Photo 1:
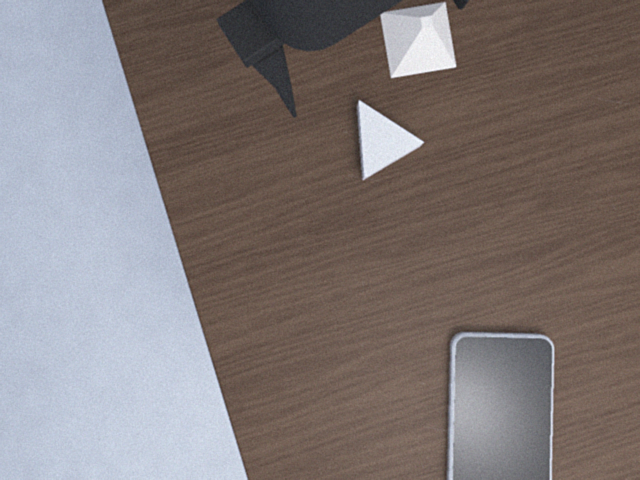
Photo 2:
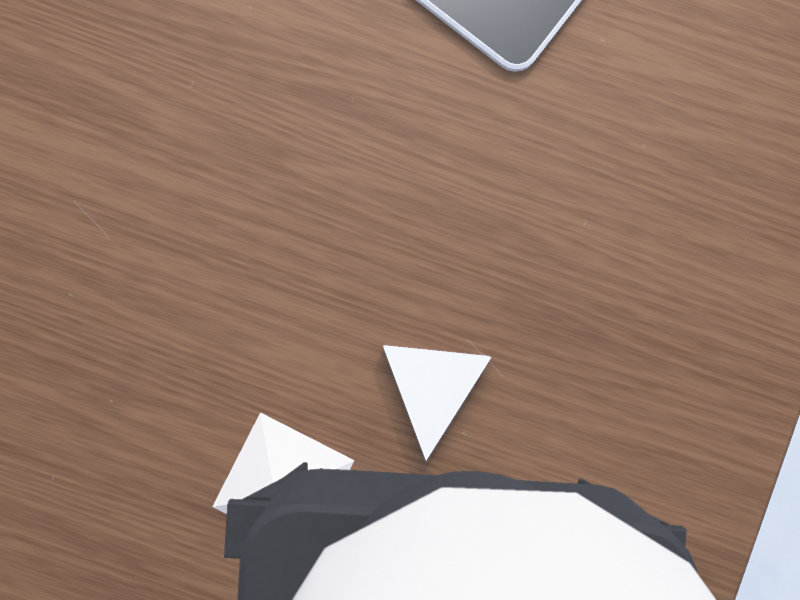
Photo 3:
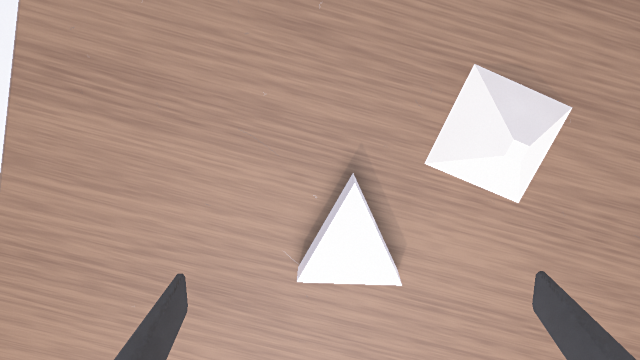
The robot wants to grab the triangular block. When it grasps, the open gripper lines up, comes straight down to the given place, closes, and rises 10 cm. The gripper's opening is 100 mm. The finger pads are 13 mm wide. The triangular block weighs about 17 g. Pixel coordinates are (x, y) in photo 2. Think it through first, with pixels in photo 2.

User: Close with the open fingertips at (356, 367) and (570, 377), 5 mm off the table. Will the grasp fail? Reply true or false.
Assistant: Way in: clear.
The fingers overlap it by 10 mm from their tips.
Width at the pads: 45 mm
Once gripped, the pads press on it about 5° from head-on.
Weight: about 17 g
Center of mass: (432, 386), 7 mm horizontally from the middle of where it's gripped
The pads can hold that.
Answer: false
